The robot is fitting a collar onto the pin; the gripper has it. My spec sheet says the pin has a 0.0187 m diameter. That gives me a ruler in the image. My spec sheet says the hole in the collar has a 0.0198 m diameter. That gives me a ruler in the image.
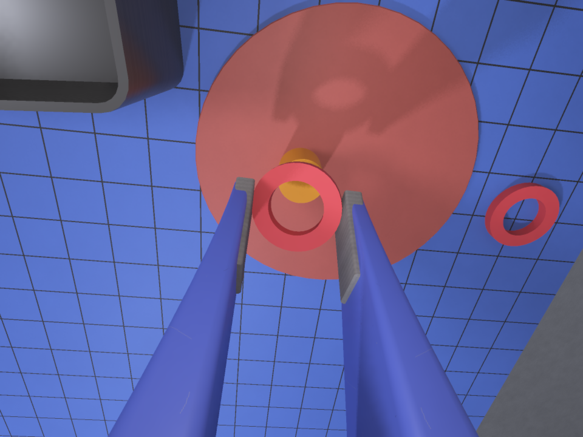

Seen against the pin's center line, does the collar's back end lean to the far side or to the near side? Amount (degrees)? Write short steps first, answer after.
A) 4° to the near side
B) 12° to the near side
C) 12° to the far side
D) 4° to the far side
Leading end at [297, 205]
10 mm back along its center line: [293, 212]
If it were straight, that would be at [298, 218]
The difference has a component of 5.7 px to the near side
At about 2.66 px/mm, that's 5.7 / 2.66 = 2.1 mm
Its back end leans asin(2.1 / 10) = 12° that way, so its leading end points to the far side
Answer: B
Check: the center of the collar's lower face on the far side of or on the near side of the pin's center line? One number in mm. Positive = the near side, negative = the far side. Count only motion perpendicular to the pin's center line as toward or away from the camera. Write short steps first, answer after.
Leading end at [297, 205], pin at [301, 181]
Gap along the axis ≈ 14.3 mm
Pushed straight on, it lands at [296, 190]
Its miss has a component of 8.0 px to the far side
Scale that way ≈ 2.33 px/mm
Offset = 8.0 / 2.33 = 3.4 mm
Answer: -3.4
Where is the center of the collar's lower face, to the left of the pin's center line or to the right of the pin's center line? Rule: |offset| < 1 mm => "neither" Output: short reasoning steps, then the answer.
Leading end at [297, 205], pin at [301, 181]
Gap along the axis ≈ 14.3 mm
Pushed straight on, it lands at [296, 190]
Its miss has a component of 6.9 px left
Scale that way ≈ 2.5 px/mm
Offset = 6.9 / 2.5 = 2.8 mm
Answer: Left
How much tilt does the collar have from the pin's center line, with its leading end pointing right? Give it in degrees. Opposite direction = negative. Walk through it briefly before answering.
Leading end at [297, 205]
10 mm back along its center line: [293, 212]
If it were straight, that would be at [298, 218]
The difference has a component of 4.5 px left
At about 2.97 px/mm, that's 4.5 / 2.97 = 1.5 mm
Its back end leans asin(1.5 / 10) = 9° that way, so its leading end points right
Answer: 9
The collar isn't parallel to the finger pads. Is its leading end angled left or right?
Right
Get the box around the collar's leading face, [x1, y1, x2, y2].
[254, 161, 341, 246]
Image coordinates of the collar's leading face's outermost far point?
[301, 246]
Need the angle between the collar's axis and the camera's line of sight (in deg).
15°
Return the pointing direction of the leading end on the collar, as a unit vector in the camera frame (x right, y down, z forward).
[0.15, -0.26, 0.95]
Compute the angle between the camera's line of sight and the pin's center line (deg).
21°
